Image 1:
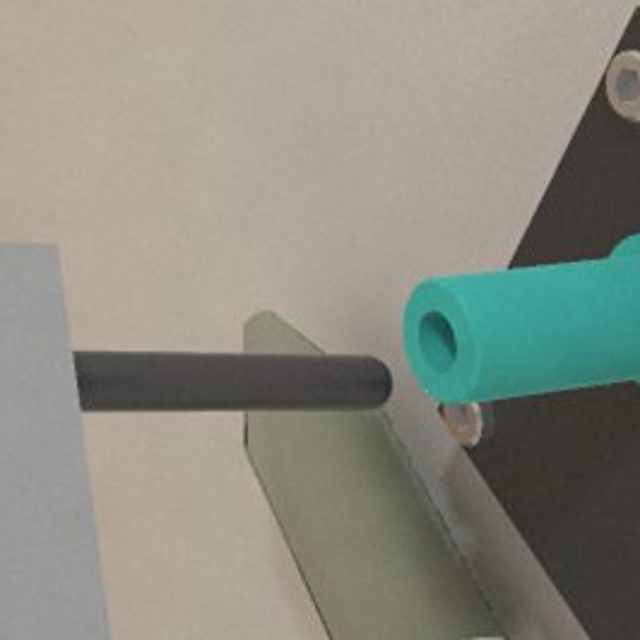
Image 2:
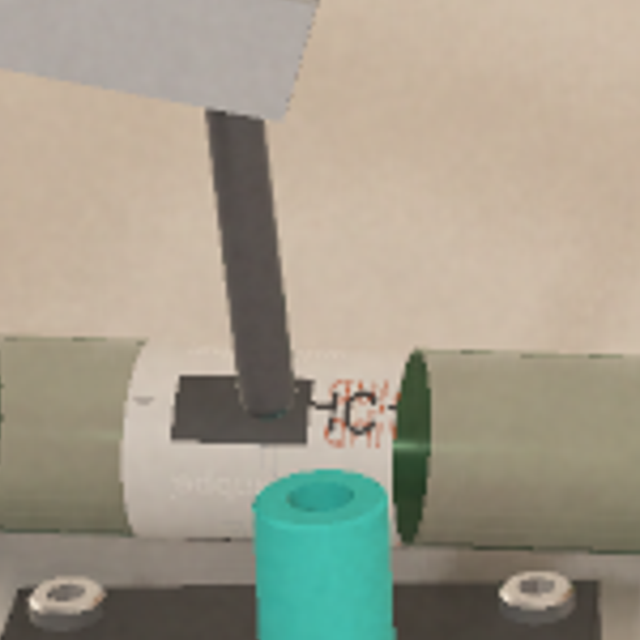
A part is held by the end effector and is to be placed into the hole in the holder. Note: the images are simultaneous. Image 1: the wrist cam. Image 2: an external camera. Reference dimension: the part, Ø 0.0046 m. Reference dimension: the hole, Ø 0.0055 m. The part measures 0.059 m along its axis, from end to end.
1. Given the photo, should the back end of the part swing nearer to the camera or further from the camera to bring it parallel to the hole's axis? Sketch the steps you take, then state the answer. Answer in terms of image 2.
If it were straight, the part would be seen about 65° from end-on
It's seen about 54° from end-on
Its back end leans 65 - 54 = 11° nearer to the camera, so its leading end points further from the camera
=> Further

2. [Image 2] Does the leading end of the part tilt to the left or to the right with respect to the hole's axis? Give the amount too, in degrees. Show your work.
Leading end at (269, 414)
20 mm back along its center line: (246, 211)
If it were straight, that would be at (258, 187)
The difference has a component of 13.5 px to the left
At about 12.67 px/mm, that's 13.5 / 12.67 = 1.1 mm
Its back end leans asin(1.1 / 20) = 3° that way, so its leading end points to the right
=> 3° right
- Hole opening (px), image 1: (437, 341)
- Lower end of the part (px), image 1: (385, 382)
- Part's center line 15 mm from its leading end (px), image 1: (242, 381)
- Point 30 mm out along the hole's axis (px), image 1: (126, 380)
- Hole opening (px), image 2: (320, 496)
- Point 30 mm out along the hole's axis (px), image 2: (305, 157)
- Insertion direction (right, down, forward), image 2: [0.00, 0.96, 0.30]
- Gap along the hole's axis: 7.6 mm
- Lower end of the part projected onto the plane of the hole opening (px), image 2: (273, 498)
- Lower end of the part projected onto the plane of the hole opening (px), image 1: (460, 372)

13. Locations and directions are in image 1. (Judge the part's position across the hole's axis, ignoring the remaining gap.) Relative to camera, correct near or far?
Far

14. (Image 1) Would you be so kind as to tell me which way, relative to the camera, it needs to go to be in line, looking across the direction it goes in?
Away from the camera
